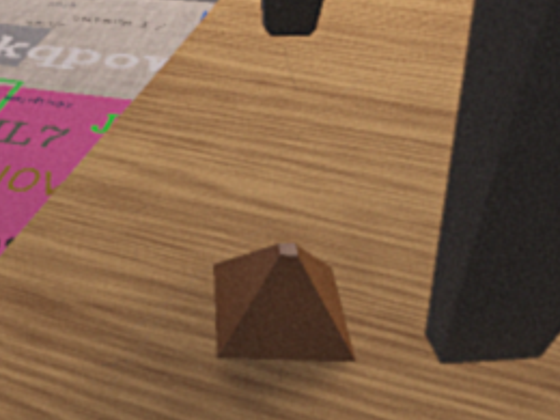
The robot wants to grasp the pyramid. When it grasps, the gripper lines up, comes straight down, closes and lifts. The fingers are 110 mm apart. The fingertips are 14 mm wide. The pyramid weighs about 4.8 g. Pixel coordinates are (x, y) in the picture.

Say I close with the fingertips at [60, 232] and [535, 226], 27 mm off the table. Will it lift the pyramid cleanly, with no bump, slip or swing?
No.
